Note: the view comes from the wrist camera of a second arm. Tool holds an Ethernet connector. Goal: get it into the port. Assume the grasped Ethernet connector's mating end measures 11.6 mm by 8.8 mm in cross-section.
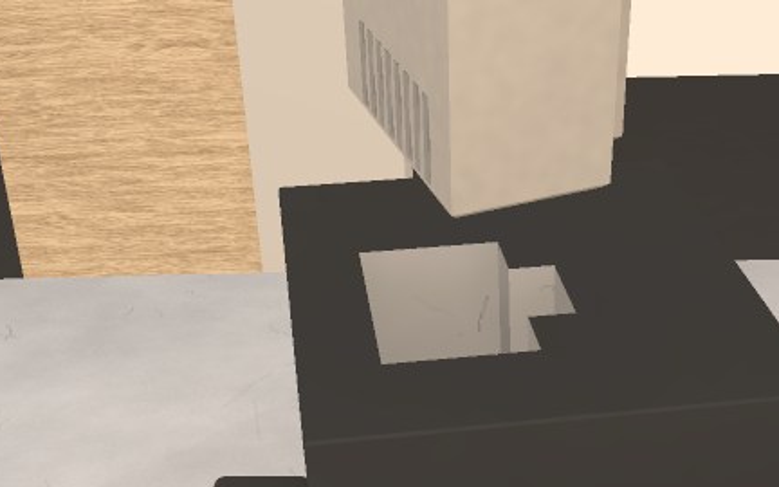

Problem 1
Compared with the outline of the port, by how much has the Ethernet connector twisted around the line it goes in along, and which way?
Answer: Anticlockwise, 14°.

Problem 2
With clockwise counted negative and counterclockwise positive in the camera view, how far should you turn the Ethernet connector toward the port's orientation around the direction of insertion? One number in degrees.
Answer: -14°

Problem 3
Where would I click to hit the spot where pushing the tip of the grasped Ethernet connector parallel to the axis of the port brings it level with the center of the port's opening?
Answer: (479, 332)

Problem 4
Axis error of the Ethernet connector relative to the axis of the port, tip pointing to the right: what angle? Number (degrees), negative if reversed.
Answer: -1

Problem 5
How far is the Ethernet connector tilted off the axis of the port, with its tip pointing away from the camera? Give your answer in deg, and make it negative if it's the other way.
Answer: 8

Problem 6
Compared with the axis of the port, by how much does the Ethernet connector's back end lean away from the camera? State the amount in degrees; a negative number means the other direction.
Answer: -8

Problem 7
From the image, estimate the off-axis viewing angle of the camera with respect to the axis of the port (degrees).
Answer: 65

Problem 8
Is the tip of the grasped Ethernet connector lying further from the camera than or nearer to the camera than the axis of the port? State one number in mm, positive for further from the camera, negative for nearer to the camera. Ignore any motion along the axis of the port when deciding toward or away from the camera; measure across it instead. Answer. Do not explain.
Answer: -4

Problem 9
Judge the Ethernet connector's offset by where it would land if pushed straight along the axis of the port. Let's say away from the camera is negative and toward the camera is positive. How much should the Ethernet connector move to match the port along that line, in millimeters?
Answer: -4 mm

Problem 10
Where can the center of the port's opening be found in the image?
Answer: (444, 298)

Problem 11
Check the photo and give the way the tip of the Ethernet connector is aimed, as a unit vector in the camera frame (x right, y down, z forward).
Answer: [-0.02, 0.74, 0.67]
